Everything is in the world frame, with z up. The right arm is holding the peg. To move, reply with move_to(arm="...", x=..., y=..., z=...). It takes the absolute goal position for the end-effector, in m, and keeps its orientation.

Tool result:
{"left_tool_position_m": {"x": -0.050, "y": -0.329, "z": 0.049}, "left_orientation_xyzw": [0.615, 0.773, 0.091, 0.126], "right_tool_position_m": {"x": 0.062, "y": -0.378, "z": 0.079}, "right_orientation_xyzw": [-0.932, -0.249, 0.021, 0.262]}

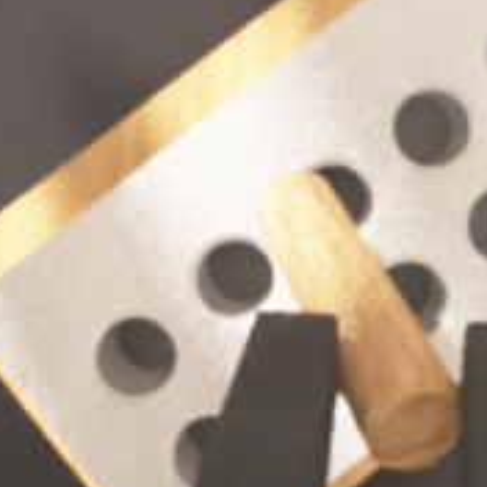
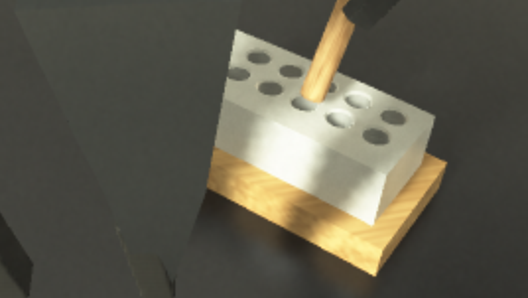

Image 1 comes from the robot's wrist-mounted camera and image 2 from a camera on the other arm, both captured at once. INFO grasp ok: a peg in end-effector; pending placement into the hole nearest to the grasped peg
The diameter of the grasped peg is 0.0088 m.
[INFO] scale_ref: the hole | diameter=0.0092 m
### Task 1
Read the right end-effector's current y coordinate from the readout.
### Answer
-0.378 m
